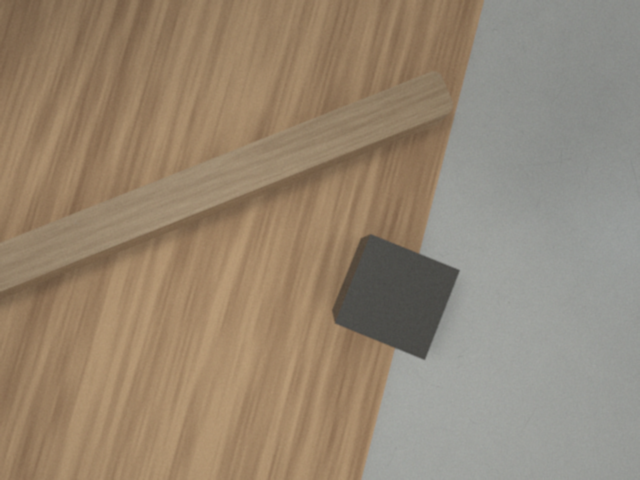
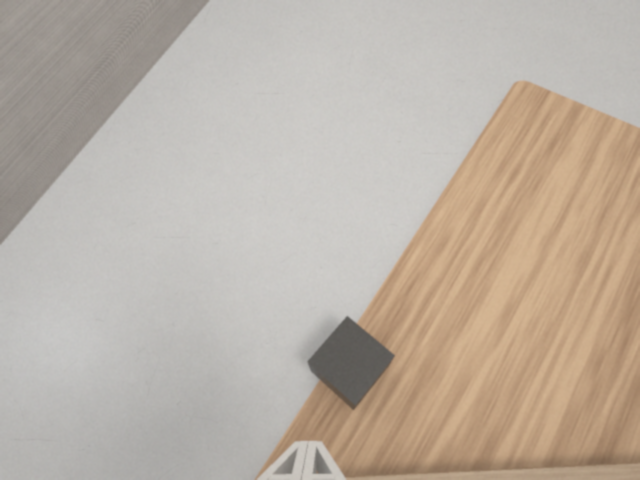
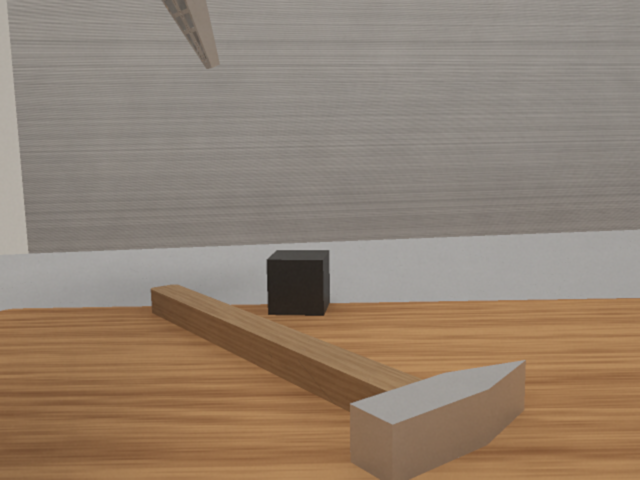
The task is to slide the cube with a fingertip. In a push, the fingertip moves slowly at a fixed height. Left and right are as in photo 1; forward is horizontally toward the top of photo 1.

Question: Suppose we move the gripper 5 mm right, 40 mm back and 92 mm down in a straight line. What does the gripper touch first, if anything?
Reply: Nothing
